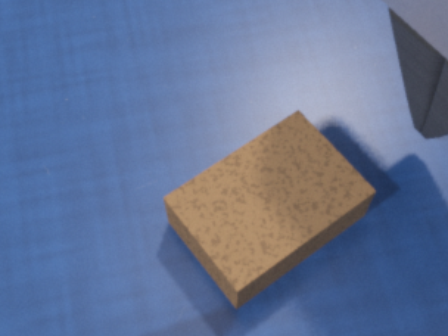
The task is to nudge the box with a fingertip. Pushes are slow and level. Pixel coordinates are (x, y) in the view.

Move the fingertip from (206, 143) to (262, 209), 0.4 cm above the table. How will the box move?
It slides along with almost no turn.
